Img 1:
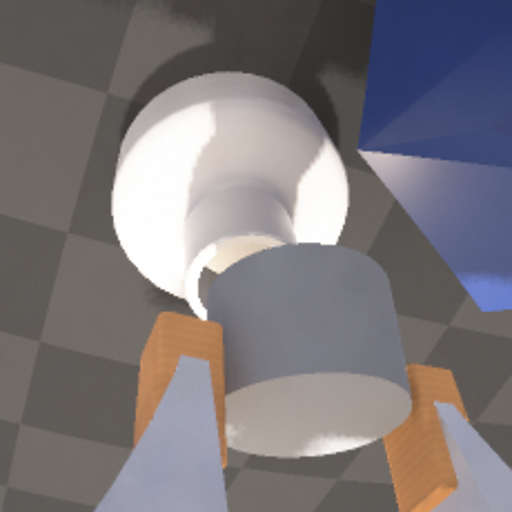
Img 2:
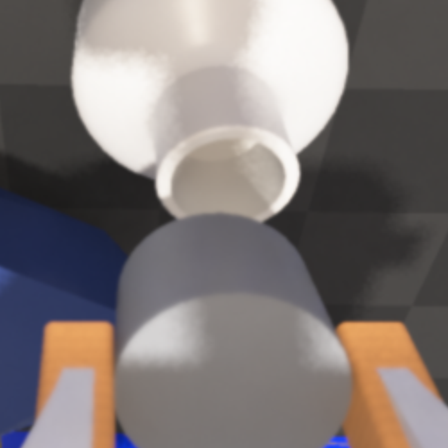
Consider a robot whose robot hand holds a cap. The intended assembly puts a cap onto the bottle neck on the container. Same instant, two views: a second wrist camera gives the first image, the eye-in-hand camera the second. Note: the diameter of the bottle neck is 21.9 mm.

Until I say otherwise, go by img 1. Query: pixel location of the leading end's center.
(298, 300)
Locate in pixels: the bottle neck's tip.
(247, 286)
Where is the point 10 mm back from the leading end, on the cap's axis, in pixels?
(303, 358)
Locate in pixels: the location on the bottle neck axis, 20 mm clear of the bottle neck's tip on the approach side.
(262, 363)
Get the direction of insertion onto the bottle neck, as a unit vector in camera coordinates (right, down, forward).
[-0.05, -0.44, 0.90]
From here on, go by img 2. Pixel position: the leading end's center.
(212, 297)
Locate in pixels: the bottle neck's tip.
(227, 183)
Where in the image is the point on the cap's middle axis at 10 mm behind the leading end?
(221, 340)
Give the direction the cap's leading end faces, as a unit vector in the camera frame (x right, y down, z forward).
[0.05, -0.35, 0.94]
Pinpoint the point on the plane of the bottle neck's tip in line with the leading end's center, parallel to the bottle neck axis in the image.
(202, 224)
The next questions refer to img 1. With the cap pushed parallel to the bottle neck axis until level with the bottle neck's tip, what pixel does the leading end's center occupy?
(282, 248)
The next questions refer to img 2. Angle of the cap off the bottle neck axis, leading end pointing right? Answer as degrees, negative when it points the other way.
-2.1
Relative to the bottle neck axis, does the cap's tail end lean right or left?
Right
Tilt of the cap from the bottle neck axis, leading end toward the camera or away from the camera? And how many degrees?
Away, 18.2 degrees
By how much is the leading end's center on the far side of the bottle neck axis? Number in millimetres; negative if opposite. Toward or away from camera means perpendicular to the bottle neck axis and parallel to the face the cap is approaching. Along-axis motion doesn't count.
+8.2
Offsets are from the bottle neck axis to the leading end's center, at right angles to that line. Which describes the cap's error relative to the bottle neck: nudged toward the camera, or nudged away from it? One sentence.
It's nudged away from the camera.
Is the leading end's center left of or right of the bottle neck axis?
Left
